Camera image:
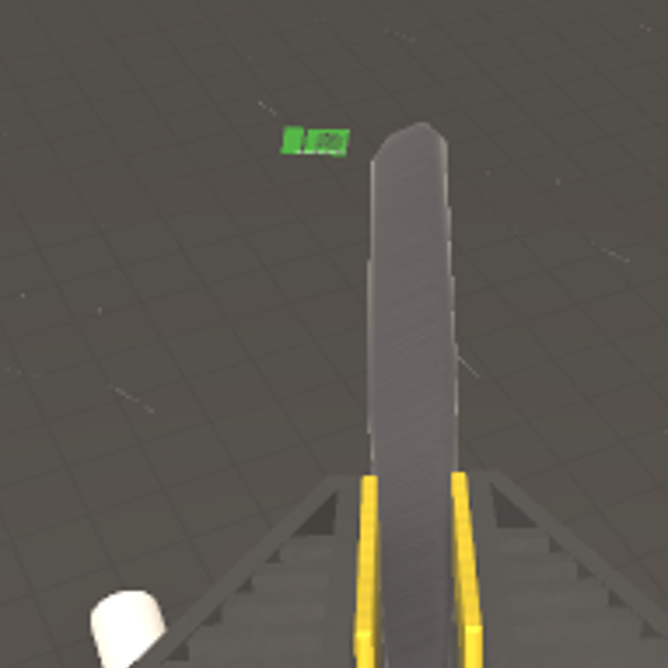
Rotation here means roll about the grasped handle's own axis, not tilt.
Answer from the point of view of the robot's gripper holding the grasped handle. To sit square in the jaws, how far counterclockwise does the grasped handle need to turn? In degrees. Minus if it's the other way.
-29
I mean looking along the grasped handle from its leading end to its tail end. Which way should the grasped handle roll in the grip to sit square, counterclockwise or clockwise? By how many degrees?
29° counterclockwise
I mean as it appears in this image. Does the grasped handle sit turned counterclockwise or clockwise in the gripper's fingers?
Counterclockwise
